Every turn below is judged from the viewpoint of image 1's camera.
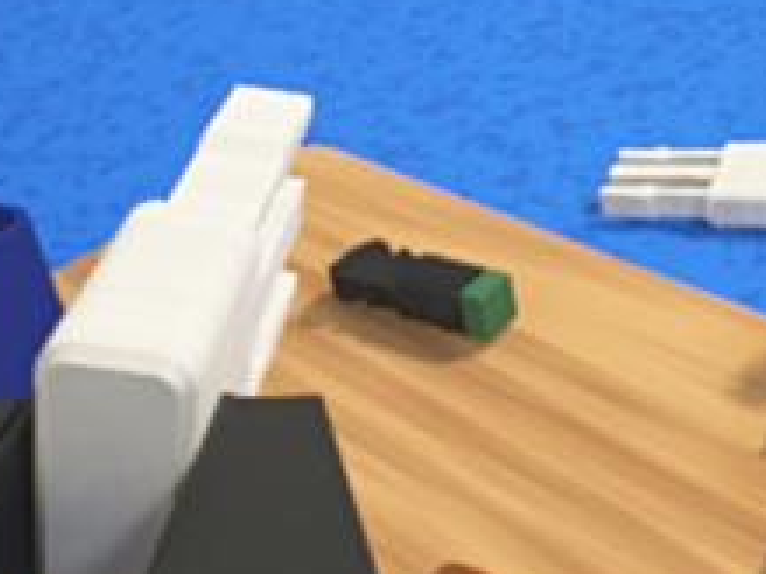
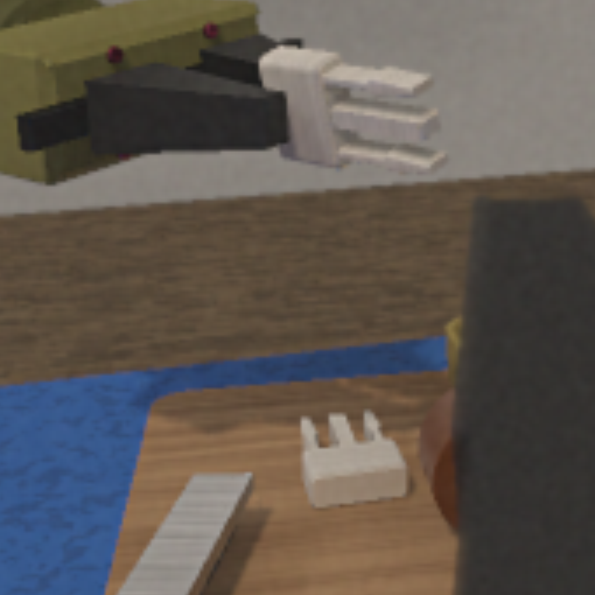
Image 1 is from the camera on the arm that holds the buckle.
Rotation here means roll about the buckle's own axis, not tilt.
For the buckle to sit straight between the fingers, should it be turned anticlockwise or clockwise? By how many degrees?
11° anticlockwise
